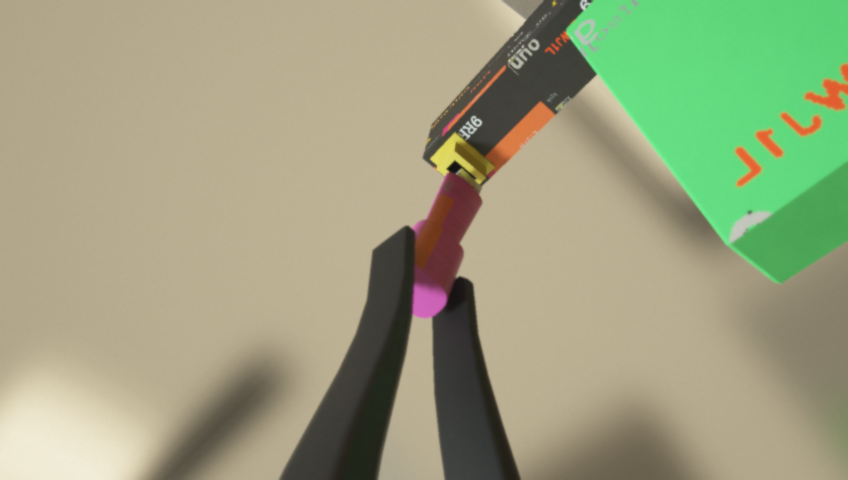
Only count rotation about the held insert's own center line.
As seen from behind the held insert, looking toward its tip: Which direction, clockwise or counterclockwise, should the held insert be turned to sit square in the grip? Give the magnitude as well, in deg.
Clockwise, 9.7 degrees
